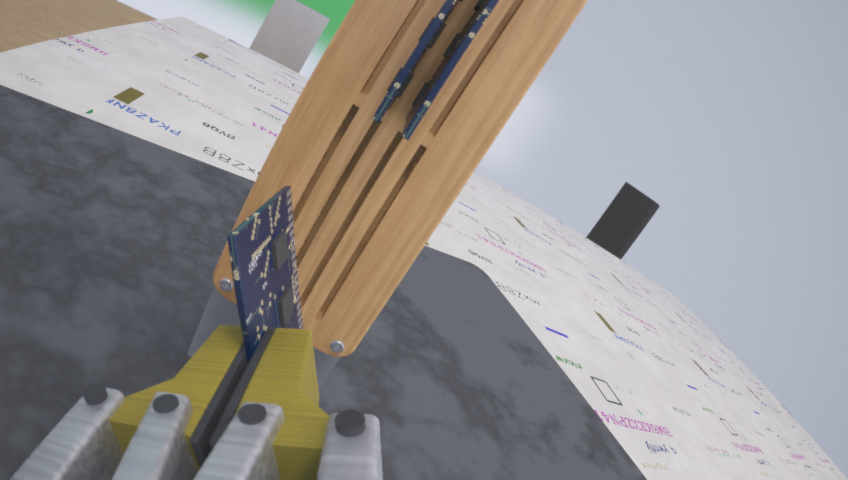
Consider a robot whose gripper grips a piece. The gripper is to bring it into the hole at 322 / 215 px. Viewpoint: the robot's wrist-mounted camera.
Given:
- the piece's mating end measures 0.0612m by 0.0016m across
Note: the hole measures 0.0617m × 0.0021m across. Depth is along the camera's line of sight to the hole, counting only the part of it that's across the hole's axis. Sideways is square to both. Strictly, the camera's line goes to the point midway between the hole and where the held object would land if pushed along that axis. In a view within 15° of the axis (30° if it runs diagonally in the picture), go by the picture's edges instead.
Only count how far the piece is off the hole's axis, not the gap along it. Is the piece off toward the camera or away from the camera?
away from the camera
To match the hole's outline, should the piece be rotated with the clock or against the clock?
with
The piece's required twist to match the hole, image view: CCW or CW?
CW
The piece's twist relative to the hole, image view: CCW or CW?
CCW
